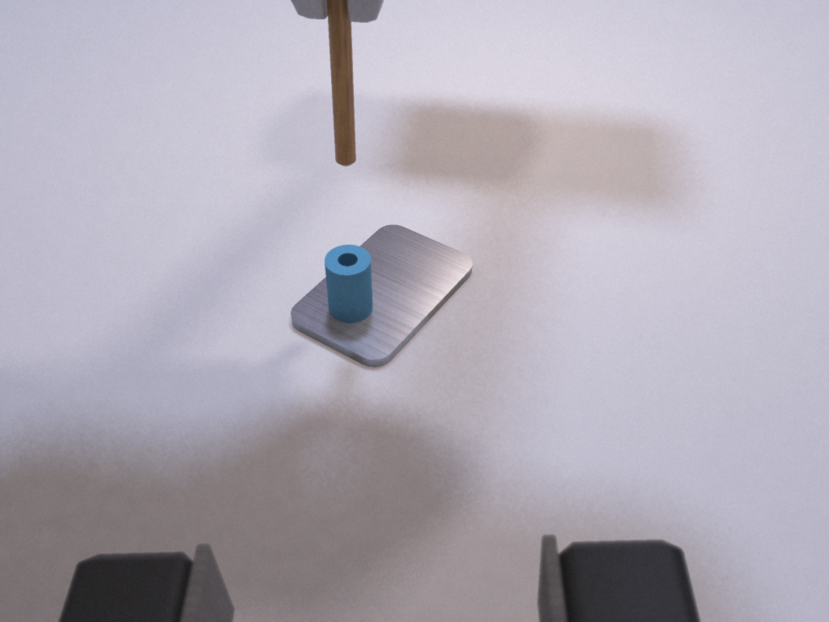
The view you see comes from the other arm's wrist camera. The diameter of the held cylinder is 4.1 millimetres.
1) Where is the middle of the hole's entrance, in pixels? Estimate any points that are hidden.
(347,259)
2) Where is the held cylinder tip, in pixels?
(345,162)
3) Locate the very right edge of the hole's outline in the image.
(357,259)
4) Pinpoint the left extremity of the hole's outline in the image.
(337,260)
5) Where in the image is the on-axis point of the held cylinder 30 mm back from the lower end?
(339,18)
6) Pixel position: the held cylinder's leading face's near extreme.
(346,166)
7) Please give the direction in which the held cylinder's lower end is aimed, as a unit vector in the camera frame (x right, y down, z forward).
[-0.02, 0.72, 0.69]
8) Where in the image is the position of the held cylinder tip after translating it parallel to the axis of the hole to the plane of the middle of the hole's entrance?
(351,256)
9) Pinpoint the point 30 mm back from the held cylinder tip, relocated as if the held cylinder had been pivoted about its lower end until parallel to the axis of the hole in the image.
(337,19)
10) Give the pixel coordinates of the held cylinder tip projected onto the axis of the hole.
(341,165)
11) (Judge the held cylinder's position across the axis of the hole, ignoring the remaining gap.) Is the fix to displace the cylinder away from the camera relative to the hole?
No
